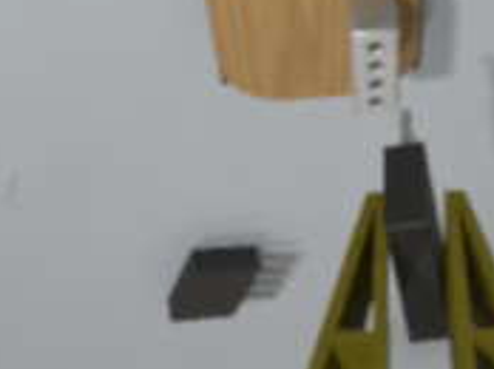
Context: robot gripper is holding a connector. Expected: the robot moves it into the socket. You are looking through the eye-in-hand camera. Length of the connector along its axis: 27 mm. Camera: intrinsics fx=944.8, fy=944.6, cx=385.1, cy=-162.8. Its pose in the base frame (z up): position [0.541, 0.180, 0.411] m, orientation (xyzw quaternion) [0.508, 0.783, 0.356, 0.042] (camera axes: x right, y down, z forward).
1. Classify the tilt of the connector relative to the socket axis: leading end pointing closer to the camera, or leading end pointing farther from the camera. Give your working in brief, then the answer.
If it were straight, the connector would be seen about 58° from end-on
It's seen about 40° from end-on
Its back end leans 58 - 40 = 18° closer to the camera, so its leading end points farther from the camera
So: farther

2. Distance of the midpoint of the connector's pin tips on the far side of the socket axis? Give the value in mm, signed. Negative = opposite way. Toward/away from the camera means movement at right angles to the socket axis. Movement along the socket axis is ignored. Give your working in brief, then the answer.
Leading end at x=412, y=151, socket at x=375, y=75
Gap along the axis ≈ 13.8 mm
Pushed straight in, it lands at x=403, y=81
Its miss has a component of 9.1 px farther from the camera
Scale that way ≈ 3.54 px/mm
Offset = 9.1 / 3.54 = 2.6 mm
So: +2.6

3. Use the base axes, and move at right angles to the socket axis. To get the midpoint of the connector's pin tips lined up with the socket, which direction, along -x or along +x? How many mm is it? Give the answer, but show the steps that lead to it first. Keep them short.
Move right ≈ -4.6 mm, along [-0.56, 0.80, 0.20]
Move farther from the camera ≈ -2.6 mm, along [0.82, 0.57, 0.02]
x: -4.6 × -0.56 + -2.6 × 0.82 = 0.4 mm
So: 0.4 mm +x

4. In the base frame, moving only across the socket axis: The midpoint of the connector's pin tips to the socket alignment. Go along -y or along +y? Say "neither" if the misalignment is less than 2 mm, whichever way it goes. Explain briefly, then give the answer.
Move right ≈ -4.6 mm, along [-0.56, 0.80, 0.20]
Move farther from the camera ≈ -2.6 mm, along [0.82, 0.57, 0.02]
y: -4.6 × 0.8 + -2.6 × 0.57 = -5.2 mm
So: -y

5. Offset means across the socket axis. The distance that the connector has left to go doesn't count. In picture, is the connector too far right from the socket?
Yes

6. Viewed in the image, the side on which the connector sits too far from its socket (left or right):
Right

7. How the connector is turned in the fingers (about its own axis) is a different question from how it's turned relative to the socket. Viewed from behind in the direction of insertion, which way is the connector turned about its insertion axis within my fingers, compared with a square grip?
Anticlockwise

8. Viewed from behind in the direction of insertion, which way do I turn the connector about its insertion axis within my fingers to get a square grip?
Clockwise

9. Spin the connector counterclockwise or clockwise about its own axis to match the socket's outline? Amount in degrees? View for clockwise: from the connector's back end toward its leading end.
9° clockwise

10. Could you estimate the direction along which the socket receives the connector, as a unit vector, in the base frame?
[-0.10, 0.17, -0.98]

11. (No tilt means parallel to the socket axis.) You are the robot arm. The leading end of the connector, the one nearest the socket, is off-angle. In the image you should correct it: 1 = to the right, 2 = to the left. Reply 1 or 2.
2

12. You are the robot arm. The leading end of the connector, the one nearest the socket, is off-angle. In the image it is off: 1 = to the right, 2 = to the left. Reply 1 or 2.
1

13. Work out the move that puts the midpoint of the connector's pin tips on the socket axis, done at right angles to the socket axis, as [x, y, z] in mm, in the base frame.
[0.4, -5.2, -1.0]

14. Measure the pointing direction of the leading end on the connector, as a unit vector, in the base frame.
[0.12, 0.39, -0.91]
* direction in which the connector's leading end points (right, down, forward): [-0.01, -0.37, 0.93]
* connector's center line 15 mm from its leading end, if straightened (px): x=424, y=239
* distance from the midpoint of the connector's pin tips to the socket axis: 5.3 mm
